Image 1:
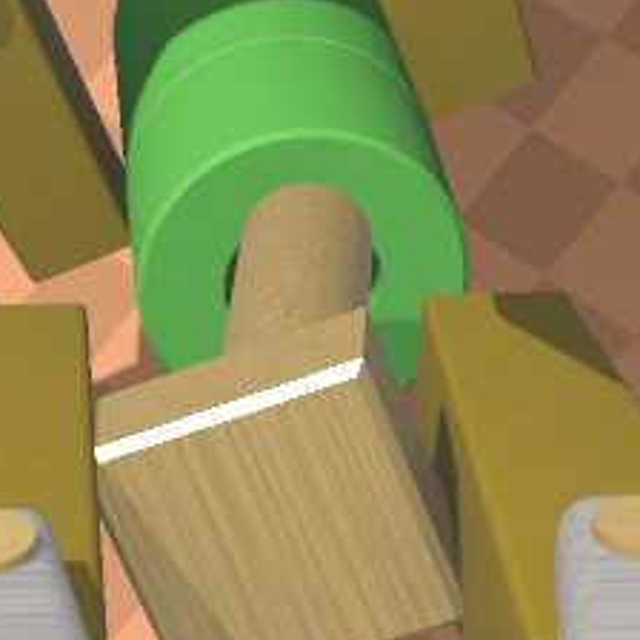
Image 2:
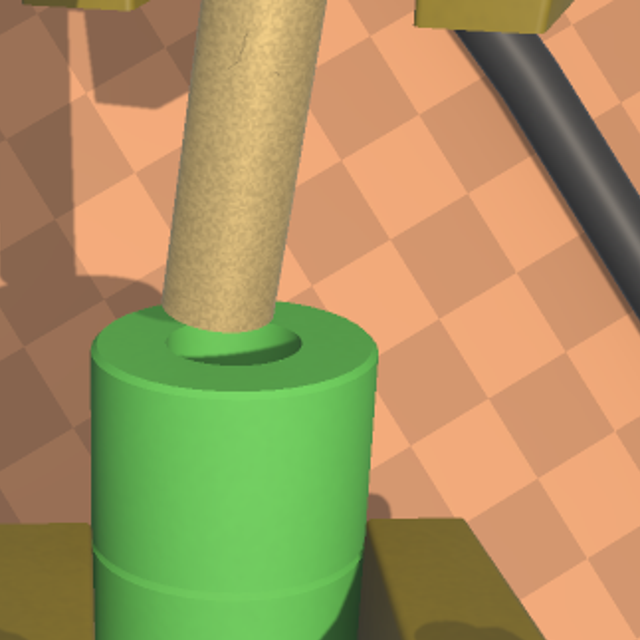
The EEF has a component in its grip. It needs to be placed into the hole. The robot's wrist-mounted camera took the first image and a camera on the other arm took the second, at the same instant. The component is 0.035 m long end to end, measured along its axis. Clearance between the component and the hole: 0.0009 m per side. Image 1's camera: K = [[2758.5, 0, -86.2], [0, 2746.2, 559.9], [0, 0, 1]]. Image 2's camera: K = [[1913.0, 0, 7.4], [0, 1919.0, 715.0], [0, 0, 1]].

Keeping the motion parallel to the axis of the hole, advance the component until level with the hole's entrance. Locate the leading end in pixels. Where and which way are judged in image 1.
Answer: [300, 215]
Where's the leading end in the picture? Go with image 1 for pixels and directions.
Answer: [307, 244]
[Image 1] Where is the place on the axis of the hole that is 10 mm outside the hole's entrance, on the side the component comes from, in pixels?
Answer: [319, 366]
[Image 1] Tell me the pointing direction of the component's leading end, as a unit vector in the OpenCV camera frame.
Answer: [0.17, -0.48, 0.86]
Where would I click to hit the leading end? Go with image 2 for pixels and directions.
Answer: [217, 307]
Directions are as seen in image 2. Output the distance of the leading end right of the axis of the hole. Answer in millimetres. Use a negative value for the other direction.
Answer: -1.1
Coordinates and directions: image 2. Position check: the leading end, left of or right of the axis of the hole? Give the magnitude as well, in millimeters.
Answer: 1.1 mm left
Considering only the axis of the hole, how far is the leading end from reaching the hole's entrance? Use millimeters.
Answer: 3.8 mm
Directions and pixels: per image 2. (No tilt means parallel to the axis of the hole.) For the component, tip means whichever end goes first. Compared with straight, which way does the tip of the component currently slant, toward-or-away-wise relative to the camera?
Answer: Away from the camera
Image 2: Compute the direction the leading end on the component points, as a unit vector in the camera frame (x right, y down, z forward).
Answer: [-0.07, 0.80, 0.60]
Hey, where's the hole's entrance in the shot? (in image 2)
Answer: [233, 342]
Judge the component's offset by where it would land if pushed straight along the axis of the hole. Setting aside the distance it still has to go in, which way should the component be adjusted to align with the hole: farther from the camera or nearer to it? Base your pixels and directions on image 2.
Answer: Farther
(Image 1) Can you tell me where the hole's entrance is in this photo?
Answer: [302, 284]
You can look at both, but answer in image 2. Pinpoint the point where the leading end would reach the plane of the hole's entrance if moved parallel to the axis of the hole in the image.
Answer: [215, 364]
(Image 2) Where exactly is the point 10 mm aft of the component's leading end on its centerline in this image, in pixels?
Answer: [240, 154]
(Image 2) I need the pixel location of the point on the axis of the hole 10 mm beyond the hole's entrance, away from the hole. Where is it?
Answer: [238, 191]
